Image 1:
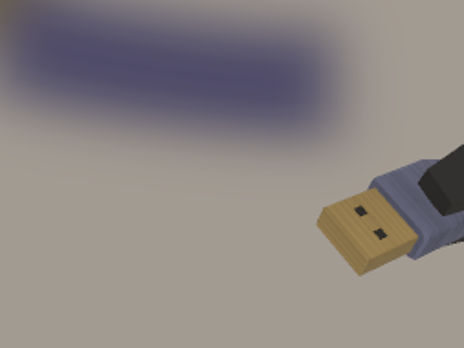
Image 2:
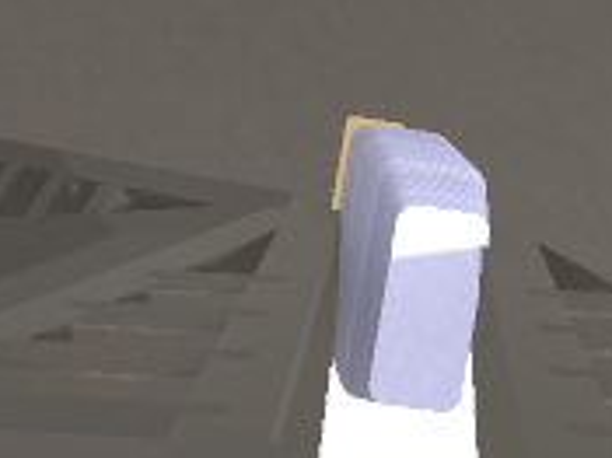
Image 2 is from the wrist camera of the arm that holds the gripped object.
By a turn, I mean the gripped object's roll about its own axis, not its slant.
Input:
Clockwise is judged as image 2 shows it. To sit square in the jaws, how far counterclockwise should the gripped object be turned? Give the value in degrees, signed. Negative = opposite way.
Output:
+8
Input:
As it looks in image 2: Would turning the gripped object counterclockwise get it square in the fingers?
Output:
yes
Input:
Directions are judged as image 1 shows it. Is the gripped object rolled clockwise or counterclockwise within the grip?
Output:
counterclockwise
